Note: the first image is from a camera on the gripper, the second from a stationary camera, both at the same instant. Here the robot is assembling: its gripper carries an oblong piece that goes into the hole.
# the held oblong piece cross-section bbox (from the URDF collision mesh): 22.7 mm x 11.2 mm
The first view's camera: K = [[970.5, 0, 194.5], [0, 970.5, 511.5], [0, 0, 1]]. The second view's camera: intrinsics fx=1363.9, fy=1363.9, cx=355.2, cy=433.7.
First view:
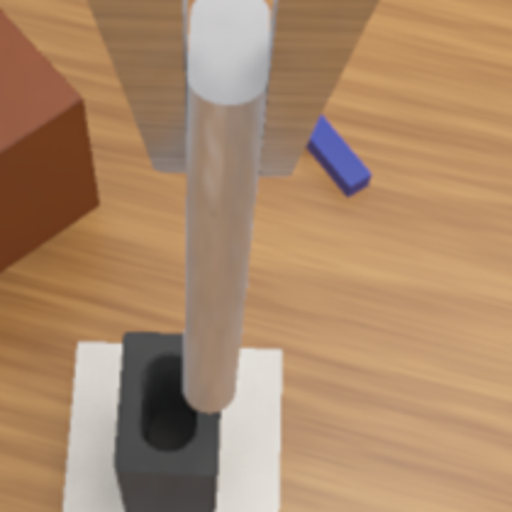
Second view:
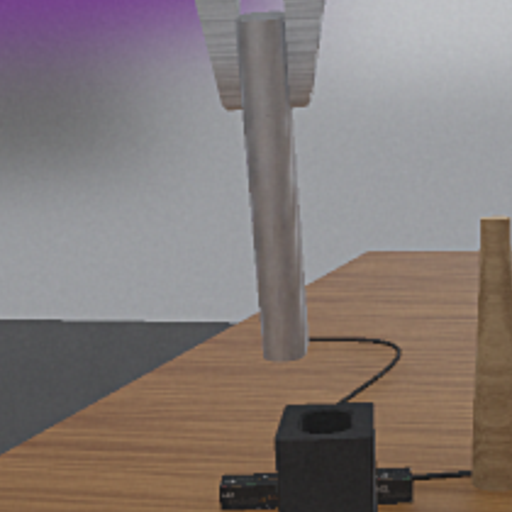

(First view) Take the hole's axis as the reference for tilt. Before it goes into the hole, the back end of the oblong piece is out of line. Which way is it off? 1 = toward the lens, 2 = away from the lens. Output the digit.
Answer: 2

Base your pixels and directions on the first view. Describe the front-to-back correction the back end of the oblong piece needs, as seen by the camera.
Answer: Leaning toward the camera

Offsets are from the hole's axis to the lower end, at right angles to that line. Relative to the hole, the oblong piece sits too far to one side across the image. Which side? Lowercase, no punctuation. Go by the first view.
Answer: right

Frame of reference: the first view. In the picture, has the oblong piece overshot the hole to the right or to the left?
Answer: It has overshot to the right.
